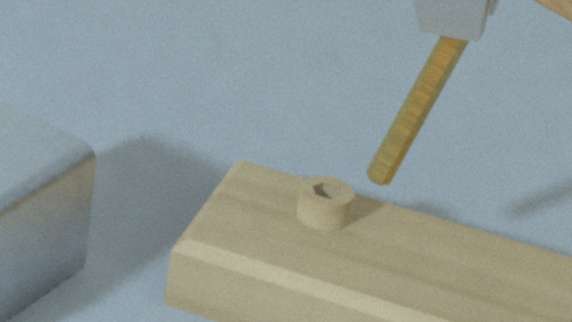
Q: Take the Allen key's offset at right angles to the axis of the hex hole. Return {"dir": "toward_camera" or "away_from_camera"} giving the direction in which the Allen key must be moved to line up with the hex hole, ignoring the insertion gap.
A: {"dir": "away_from_camera"}

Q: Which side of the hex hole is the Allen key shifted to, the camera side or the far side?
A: The camera side, 3.7 mm.

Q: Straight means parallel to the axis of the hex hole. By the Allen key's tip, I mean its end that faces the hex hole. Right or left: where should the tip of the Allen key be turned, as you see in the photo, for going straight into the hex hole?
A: right

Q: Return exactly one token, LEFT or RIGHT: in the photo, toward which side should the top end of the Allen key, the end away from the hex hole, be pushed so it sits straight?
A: LEFT

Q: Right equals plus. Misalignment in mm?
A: 7.2 mm

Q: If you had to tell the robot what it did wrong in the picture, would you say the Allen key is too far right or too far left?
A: I'd say it's too far right.
